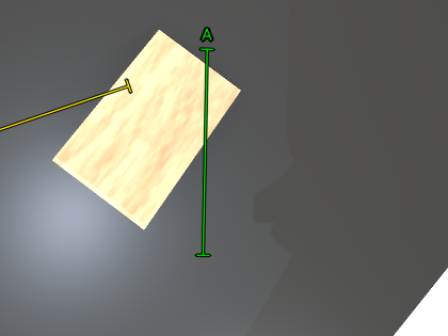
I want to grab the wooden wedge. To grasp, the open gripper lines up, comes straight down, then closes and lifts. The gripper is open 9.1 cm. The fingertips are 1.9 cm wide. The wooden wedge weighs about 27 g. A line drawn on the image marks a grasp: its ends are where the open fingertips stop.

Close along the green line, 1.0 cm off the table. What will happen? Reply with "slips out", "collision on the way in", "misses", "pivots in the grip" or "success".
slips out
